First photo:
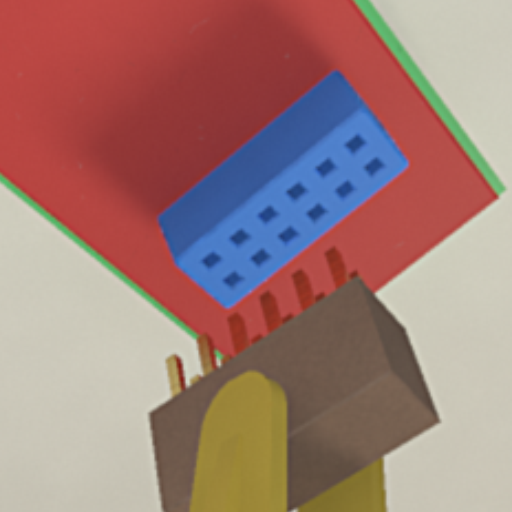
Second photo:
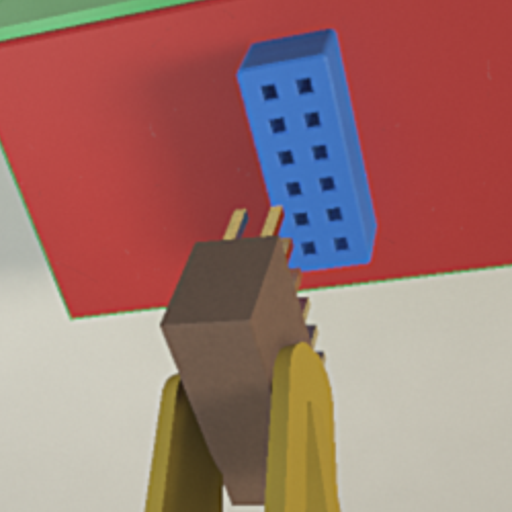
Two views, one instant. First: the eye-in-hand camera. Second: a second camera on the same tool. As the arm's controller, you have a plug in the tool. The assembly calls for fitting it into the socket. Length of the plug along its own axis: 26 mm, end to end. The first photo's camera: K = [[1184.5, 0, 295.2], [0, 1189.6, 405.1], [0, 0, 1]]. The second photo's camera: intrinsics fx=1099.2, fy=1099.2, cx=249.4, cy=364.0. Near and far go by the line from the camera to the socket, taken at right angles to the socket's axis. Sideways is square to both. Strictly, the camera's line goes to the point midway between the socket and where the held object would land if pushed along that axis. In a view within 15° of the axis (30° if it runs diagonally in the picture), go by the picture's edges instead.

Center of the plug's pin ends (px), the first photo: [262, 318]
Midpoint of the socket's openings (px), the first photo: [292, 214]
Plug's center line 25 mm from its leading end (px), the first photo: [298, 460]
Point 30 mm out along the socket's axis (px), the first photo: [368, 355]
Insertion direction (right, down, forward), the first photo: [-0.31, -0.68, 0.67]
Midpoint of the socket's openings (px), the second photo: [306, 172]
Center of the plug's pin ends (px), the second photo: [282, 288]
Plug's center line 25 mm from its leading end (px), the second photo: [242, 414]
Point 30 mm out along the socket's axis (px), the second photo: [273, 280]
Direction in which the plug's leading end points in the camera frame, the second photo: [0.22, -0.67, 0.71]
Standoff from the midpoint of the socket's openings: 16 mm
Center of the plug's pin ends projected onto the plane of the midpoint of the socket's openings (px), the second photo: [299, 230]
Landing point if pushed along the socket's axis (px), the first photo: [228, 243]
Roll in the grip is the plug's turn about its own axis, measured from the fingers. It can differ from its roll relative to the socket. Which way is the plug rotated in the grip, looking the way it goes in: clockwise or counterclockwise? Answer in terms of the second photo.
clockwise
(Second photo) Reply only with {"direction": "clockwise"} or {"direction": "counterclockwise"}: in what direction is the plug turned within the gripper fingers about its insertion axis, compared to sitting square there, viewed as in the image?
{"direction": "clockwise"}
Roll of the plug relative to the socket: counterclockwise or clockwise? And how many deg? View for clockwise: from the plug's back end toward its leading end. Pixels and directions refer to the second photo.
Clockwise, 1 degree
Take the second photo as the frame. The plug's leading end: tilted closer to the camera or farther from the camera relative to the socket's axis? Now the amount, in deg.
Closer, 7 degrees
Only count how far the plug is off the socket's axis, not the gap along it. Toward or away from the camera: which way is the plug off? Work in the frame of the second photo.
Away from the camera
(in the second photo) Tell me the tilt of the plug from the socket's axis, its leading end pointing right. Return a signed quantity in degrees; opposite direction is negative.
1
